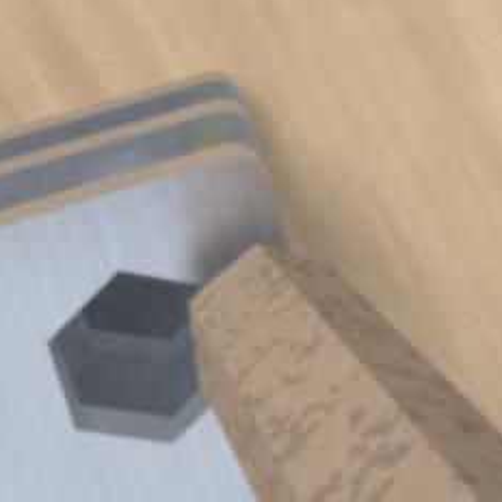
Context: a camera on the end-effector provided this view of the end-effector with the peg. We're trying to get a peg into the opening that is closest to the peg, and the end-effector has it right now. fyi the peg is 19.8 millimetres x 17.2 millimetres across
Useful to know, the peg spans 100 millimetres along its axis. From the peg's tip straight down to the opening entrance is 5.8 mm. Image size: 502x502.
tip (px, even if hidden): [266, 322]
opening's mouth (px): [146, 358]
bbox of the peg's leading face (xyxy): [199, 254, 330, 389]
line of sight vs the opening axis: 22.7 deg
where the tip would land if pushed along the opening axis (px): [262, 304]

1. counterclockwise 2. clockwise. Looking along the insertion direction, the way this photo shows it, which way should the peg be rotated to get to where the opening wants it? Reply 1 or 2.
1

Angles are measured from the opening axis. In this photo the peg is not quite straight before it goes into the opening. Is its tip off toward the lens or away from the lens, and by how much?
Away from the lens, 3.6°

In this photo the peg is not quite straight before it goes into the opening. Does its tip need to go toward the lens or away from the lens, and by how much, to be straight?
Toward the lens, 3.6°

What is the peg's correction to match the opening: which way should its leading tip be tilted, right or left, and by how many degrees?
Right, 7.5 degrees

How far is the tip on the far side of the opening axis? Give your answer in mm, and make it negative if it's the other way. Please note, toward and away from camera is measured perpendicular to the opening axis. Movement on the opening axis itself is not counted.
-4.4

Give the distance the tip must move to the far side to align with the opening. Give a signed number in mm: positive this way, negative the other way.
+4.4
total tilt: 8.3 deg
